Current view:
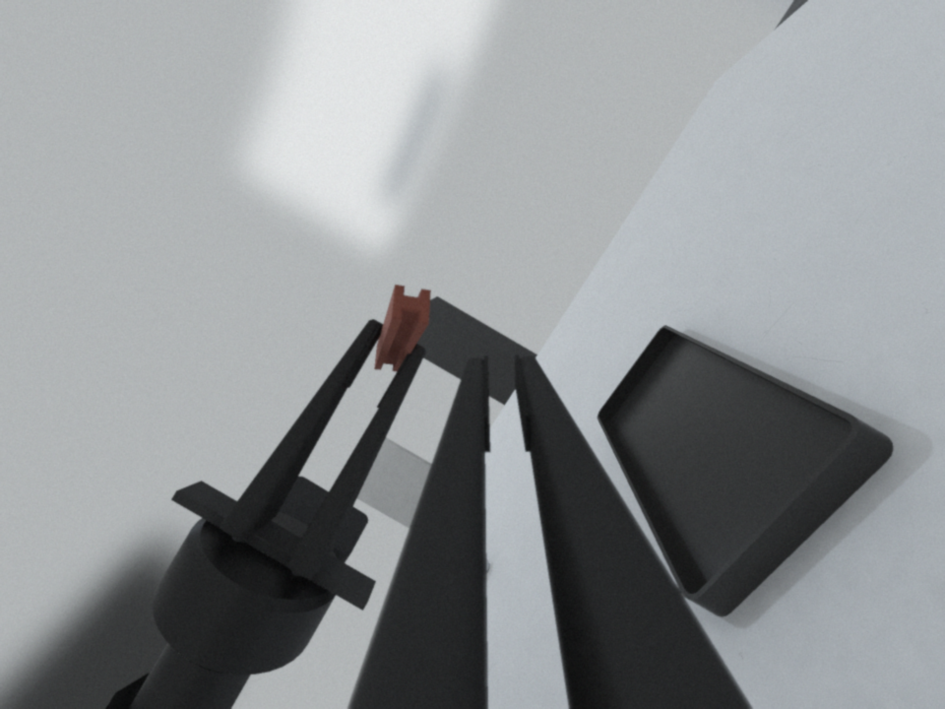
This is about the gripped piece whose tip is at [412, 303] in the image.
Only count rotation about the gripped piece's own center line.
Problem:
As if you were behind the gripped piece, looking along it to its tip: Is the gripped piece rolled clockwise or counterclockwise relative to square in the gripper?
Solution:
clockwise
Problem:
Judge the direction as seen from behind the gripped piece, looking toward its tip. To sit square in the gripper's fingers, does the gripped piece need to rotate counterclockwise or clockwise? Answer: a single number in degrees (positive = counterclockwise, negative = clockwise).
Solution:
26
